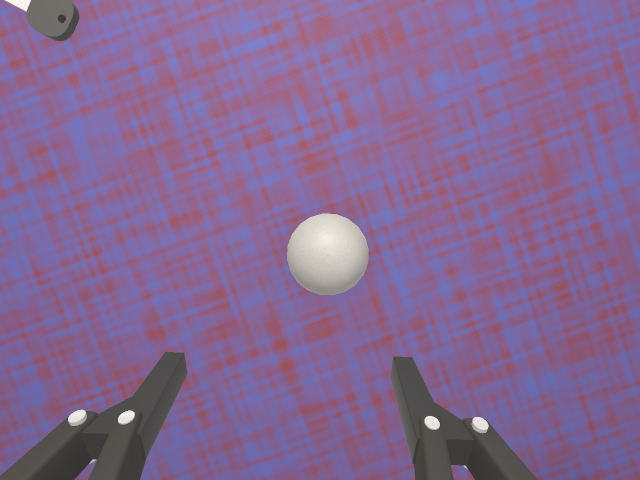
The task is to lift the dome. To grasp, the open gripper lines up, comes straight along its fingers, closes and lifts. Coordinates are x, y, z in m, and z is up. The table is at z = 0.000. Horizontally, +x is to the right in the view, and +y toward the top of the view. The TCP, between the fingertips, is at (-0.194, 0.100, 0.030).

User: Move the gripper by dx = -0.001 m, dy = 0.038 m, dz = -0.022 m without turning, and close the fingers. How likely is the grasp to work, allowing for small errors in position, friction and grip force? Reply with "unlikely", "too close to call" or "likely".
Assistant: too close to call
